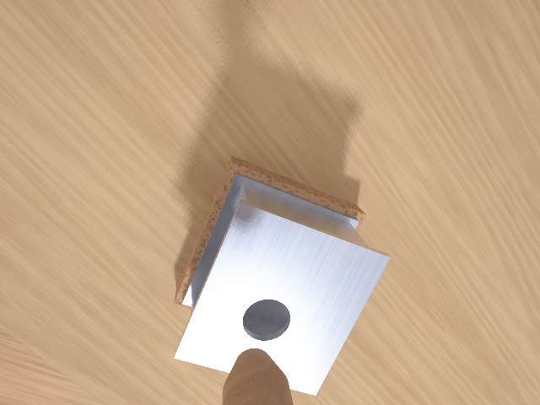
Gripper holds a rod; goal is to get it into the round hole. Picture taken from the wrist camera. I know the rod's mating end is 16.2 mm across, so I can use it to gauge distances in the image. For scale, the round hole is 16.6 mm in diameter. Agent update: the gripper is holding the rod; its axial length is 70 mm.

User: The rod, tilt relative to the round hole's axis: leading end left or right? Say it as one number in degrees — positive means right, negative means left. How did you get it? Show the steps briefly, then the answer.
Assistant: Leading end at (253, 363)
10 mm back along its center line: (256, 391)
If it were straight, that would be at (256, 391)
The difference has a component of 0.0 px right
At about 4.17 px/mm, that's 0.0 / 4.17 = 0.0 mm
Its tail end leans asin(0.0 / 10) = 0° that way
So: 0
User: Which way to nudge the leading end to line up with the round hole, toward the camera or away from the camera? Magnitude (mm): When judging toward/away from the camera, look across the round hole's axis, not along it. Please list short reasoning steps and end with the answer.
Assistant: Leading end at (253, 363), round hole at (266, 320)
Gap along the axis ≈ 30.9 mm
Pushed straight in, it lands at (246, 299)
Its miss has a component of 23.8 px toward the camera
Scale that way ≈ 2.55 px/mm
Offset = 23.8 / 2.55 = 9.3 mm
So: 9.3 mm away
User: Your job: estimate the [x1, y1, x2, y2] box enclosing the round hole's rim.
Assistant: [242, 299, 290, 340]
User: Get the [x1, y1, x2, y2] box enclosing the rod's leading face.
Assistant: [235, 348, 270, 377]
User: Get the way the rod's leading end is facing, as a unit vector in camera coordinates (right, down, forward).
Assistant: [-0.13, -0.31, 0.94]
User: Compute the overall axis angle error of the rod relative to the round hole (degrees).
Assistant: 0
